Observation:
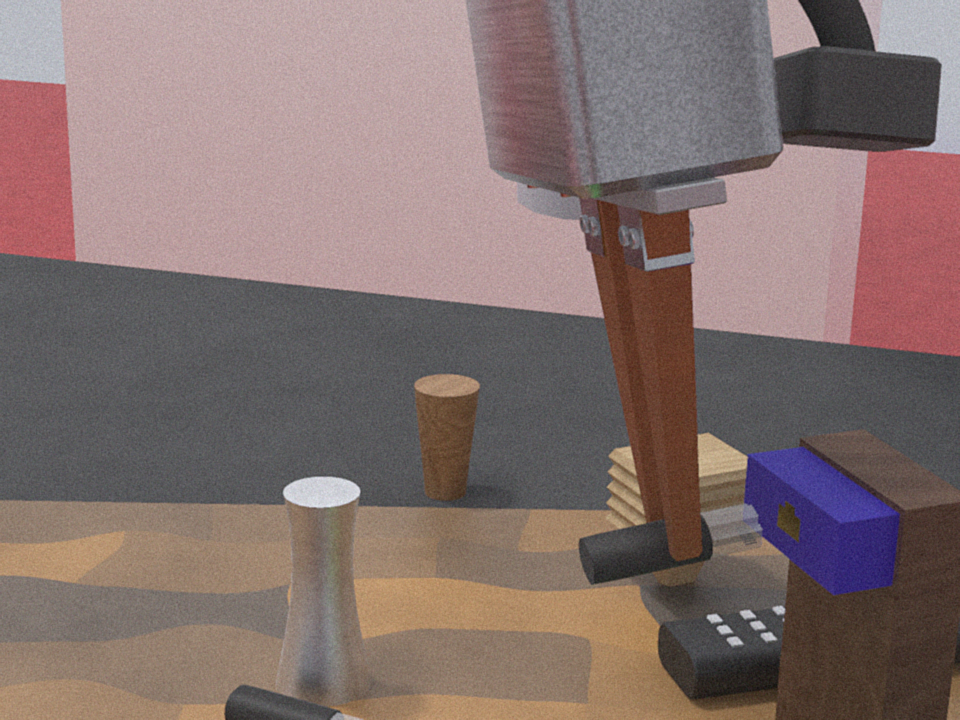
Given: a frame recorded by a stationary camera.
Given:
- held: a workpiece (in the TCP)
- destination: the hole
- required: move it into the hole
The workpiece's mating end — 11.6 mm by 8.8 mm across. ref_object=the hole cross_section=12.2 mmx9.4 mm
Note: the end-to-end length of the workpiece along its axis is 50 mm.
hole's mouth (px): [788, 522]
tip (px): [754, 525]
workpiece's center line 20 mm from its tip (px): [687, 539]
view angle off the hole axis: 60.9 degrees
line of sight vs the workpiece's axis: 71.1 degrees
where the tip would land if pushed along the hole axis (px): [784, 520]
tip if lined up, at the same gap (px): [758, 527]
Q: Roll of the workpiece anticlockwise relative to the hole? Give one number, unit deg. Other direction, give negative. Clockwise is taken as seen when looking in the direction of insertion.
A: -16.1
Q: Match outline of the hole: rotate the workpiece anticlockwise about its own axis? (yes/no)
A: yes
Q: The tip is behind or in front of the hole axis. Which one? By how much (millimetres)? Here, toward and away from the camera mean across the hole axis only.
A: 2.1 mm behind
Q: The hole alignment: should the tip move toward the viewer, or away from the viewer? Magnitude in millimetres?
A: 2.1 mm toward
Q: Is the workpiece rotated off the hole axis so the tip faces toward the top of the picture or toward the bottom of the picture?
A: up
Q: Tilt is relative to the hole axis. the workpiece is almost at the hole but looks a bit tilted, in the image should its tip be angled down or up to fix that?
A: its tip should be angled down.
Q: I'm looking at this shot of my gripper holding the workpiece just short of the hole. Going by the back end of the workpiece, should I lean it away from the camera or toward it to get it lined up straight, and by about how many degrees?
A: Toward the camera, 9.0°
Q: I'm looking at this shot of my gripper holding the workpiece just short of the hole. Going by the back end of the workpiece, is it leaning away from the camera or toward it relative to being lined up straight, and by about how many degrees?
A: Away from the camera, 9.0°
